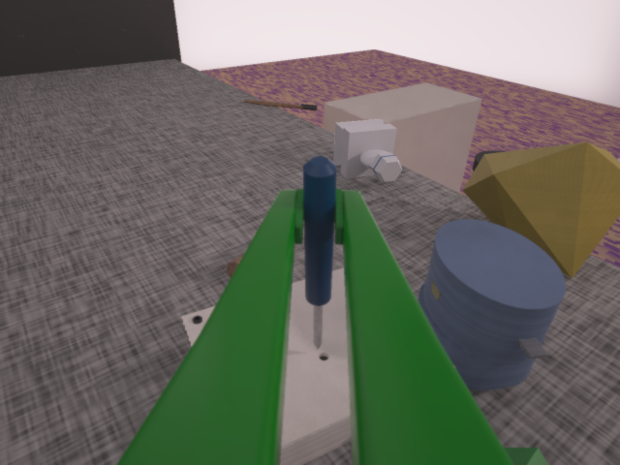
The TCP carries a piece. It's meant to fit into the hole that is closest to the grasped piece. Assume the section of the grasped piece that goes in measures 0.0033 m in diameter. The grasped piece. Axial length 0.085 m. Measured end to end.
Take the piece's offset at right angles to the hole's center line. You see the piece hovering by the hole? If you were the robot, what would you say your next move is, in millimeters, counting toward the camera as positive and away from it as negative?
+1 mm

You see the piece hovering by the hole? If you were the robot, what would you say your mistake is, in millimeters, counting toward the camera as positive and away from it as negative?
-1 mm

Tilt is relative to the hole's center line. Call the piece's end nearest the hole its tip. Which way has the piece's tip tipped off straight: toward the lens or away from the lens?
Away from the lens, by 9°.

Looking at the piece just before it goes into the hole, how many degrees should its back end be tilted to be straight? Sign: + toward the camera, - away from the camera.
-9°

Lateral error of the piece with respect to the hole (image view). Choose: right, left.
Left
